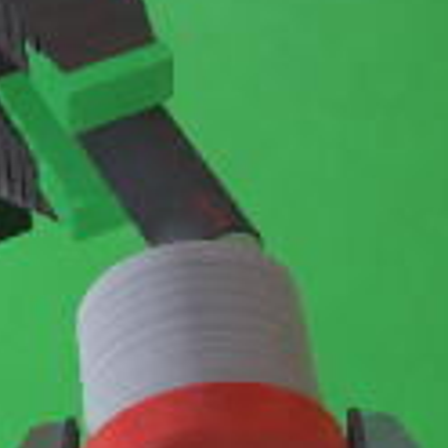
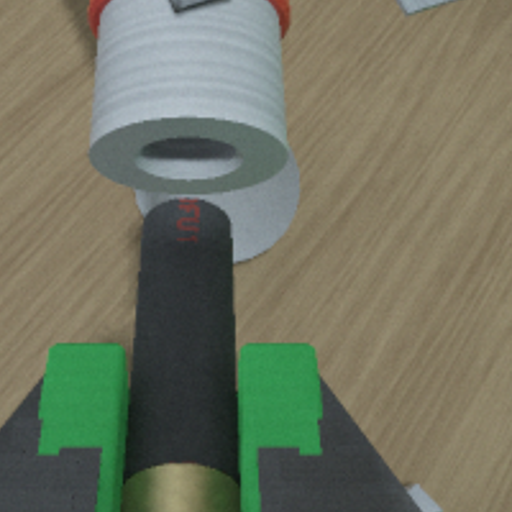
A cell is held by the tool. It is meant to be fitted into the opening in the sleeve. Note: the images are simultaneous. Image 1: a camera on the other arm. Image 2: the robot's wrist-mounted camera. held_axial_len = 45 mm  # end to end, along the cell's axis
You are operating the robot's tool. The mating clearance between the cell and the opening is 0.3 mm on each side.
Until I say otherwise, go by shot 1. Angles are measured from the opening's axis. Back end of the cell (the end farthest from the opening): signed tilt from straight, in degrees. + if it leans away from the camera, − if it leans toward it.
-3°
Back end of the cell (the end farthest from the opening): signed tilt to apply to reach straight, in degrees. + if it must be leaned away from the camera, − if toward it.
3°
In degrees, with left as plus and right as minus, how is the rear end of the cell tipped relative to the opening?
+21°
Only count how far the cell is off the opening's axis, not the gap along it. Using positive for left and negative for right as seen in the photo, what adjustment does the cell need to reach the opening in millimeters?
+4.1 mm
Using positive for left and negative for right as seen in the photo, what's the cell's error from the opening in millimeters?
-4.1 mm
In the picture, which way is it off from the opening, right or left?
right
